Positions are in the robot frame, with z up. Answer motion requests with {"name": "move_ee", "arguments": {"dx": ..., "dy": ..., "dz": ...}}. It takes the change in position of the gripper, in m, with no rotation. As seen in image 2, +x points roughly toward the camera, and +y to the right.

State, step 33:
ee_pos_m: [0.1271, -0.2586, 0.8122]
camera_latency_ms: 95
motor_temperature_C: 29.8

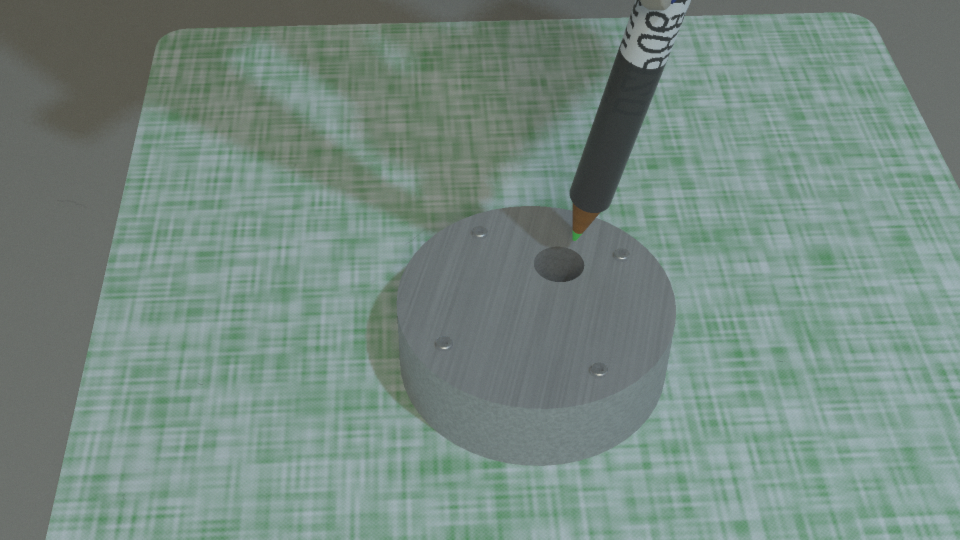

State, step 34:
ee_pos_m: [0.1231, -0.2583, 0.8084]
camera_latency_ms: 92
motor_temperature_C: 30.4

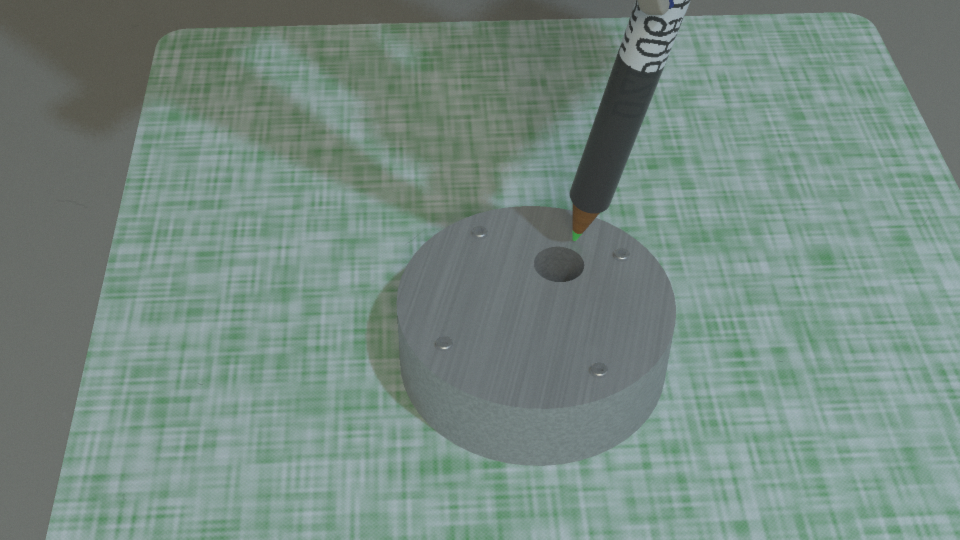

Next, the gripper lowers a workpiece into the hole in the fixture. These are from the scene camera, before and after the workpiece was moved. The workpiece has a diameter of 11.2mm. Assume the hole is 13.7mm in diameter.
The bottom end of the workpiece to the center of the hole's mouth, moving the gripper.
{"name": "move_ee", "arguments": {"dx": 0.0094, "dy": -0.0042, "dz": -0.0005}}
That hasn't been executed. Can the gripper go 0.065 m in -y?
{"name": "move_ee", "arguments": {"dx": 0.0000, "dy": -0.0650, "dz": 0.0000}}
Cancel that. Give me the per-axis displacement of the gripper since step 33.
[-0.0040, 0.0003, -0.0038]
